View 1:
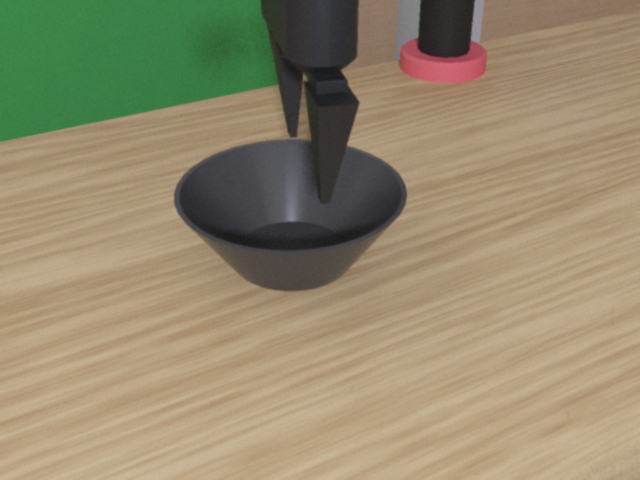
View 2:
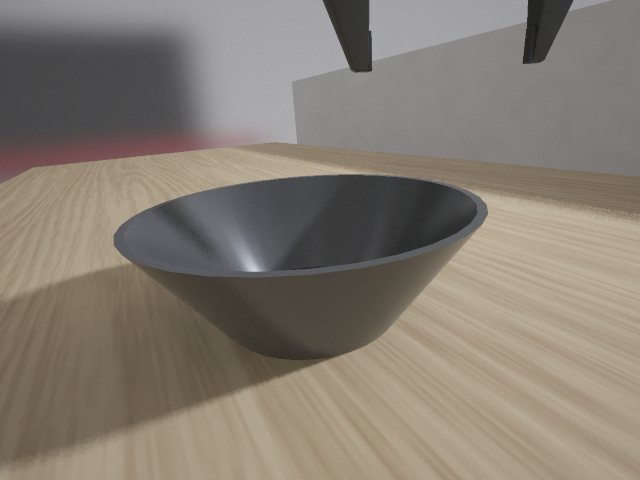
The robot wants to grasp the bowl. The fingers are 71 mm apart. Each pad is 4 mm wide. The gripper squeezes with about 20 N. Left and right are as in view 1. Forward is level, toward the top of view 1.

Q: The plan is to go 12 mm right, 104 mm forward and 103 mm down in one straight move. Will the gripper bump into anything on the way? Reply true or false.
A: true
